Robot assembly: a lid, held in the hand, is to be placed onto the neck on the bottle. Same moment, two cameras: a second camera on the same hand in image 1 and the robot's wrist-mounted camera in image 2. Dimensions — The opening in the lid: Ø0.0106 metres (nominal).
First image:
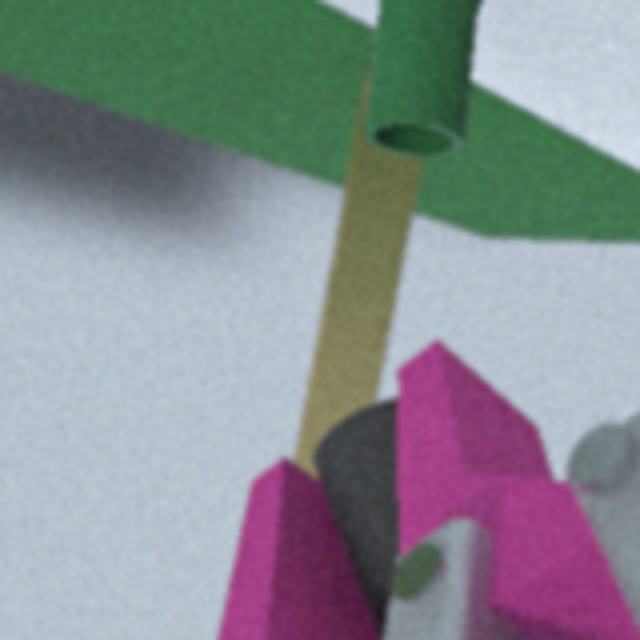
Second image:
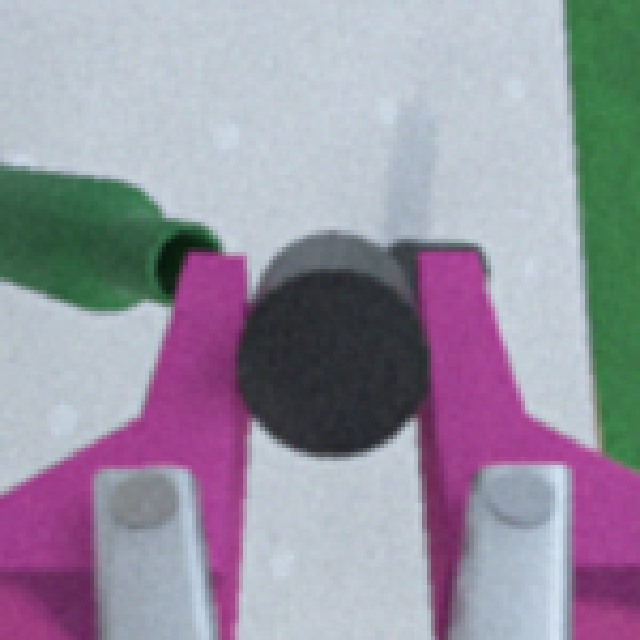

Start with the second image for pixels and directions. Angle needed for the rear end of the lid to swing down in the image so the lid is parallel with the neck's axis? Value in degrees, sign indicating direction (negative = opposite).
-11

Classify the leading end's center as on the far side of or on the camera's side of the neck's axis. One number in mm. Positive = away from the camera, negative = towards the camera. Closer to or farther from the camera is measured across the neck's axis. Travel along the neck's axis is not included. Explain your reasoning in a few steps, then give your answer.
The second image: leading end at (332, 310), neck at (187, 266)
The first image: leading end at (383, 435), neck at (414, 140)
Let g be the gap along the axis, d the offset away from the second image's camera, and s the offset downward in the second image
s ≈ 0.7 mm
In the second image it looks 13.7 mm out along the axis: 0.47 g + 0.88 d = 13.7
In the first image it looks 27.7 mm out along the axis: 0.94 g + 0.12 d - 0.32 s = 27.7
Solving: g = 29.7 mm, d = -0.3 mm
Answer: -0.3

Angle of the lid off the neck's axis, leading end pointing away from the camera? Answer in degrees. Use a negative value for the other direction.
33
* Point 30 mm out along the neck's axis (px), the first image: (382, 438)
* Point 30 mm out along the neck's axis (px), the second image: (339, 303)
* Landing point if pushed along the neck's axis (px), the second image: (183, 272)
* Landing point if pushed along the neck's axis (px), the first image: (416, 137)

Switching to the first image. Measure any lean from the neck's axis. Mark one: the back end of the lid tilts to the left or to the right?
right

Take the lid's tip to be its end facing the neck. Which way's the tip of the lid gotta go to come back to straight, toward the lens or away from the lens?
Toward

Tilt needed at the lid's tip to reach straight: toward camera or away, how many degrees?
Toward, 23°
